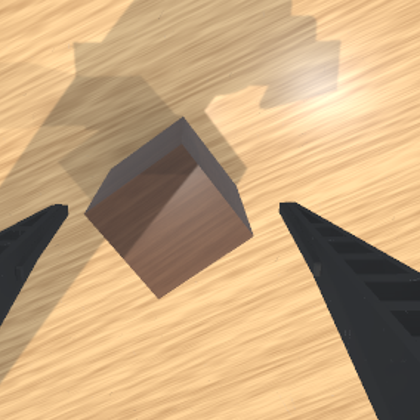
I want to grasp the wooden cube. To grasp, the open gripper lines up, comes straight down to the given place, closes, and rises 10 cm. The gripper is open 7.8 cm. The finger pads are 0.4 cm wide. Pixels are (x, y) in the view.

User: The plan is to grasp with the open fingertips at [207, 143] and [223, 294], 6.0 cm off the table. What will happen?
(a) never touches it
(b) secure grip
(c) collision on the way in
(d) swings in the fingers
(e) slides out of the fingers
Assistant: a
